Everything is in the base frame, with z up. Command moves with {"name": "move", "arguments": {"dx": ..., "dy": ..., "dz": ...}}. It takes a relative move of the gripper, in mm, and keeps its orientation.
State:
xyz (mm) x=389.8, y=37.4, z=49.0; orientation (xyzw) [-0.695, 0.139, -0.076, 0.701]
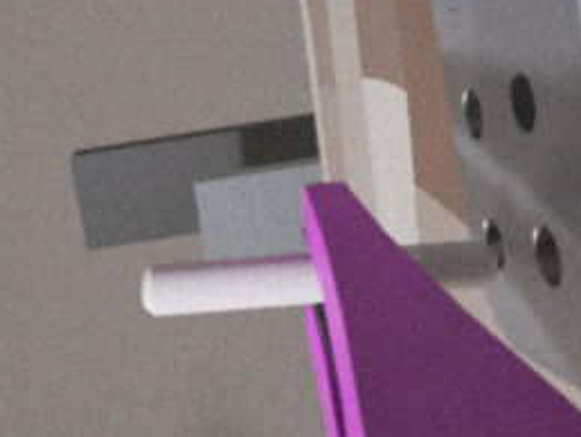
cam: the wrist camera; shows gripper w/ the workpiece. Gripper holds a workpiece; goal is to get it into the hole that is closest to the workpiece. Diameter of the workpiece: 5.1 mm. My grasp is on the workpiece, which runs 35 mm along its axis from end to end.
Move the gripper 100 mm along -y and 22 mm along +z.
{"name": "move", "arguments": {"dx": 0.0, "dy": -100.0, "dz": 22.0}}
